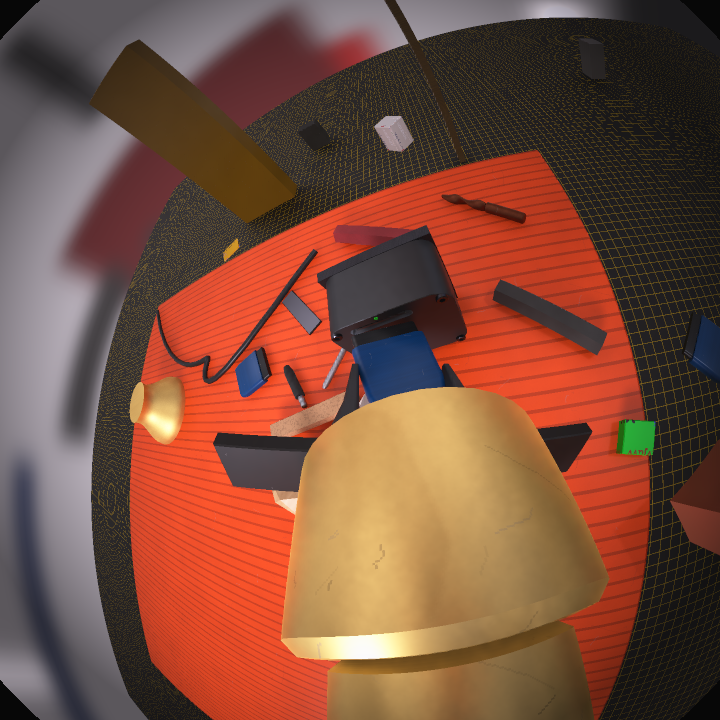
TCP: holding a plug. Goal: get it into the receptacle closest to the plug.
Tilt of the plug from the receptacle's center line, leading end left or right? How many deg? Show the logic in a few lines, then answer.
Leading end at [383, 330]
30 mm back along its center line: [403, 380]
If it were straight, that would be at [393, 385]
The difference has a component of 11.2 px right
At about 2.11 px/mm, that's 11.2 / 2.11 = 5.3 mm
Its rear end leans asin(5.3 / 30) = 10° that way, so its leading end points left
=> 10° left
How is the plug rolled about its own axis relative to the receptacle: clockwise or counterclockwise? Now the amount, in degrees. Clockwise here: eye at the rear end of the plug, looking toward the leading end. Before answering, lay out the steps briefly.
Across its leading end, its midline runs from [351, 338] to [413, 323]
Matched to the receptacle, that would run from [355, 346] to [411, 314]
So it's rolled about 29° clockwise
=> 29° clockwise
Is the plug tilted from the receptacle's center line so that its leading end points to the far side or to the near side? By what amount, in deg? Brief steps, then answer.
Leading end at [383, 330]
30 mm back along its center line: [403, 380]
If it were straight, that would be at [393, 385]
The difference has a component of 1.5 px to the near side
At about 0.64 px/mm, that's 1.5 / 0.64 = 2.3 mm
Its rear end leans asin(2.3 / 30) = 4° that way, so its leading end points to the far side
=> 4° to the far side
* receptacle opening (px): [380, 322]
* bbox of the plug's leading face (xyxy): [351, 320, 414, 341]
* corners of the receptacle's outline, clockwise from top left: [348, 331], [410, 308], [413, 314], [354, 335]
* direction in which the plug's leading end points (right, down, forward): [-0.29, -0.83, 0.48]
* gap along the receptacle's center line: 4.0 mm
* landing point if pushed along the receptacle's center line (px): [381, 323]
